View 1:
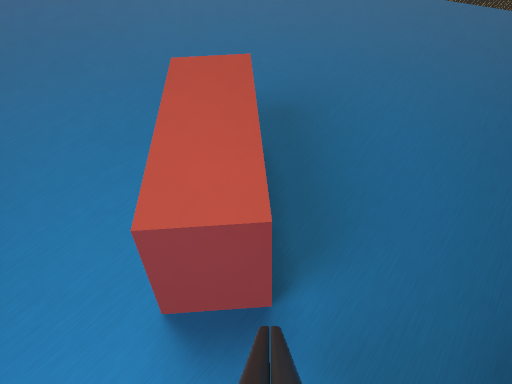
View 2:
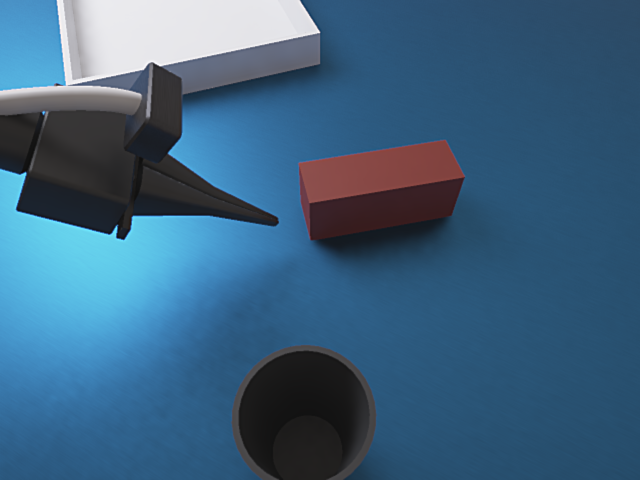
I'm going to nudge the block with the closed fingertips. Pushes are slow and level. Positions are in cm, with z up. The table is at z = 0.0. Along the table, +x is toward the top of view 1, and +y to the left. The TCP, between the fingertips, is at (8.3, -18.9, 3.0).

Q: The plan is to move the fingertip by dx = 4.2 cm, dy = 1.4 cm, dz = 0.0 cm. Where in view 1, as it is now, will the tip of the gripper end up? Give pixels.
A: (230, 233)

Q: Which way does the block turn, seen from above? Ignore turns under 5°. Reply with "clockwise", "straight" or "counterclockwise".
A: straight

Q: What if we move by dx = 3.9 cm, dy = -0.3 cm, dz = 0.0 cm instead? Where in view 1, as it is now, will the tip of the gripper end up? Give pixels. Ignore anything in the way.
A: (275, 237)

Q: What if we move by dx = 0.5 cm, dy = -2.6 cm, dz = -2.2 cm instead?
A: (341, 347)

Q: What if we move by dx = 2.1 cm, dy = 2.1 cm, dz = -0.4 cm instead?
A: (209, 285)

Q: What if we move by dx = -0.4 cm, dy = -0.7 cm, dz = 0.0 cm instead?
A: (291, 346)

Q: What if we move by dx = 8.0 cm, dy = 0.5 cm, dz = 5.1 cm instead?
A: (251, 67)

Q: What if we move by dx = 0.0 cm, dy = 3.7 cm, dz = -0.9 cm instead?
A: (157, 348)

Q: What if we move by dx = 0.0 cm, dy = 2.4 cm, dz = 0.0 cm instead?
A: (192, 334)
